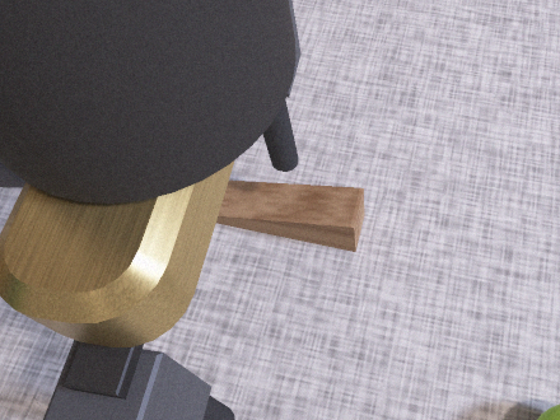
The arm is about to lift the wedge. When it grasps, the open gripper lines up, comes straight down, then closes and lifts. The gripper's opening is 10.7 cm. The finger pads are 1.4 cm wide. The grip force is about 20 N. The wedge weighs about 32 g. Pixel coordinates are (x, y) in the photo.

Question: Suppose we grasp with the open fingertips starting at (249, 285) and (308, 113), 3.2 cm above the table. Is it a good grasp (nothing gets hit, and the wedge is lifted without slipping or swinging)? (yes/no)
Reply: no
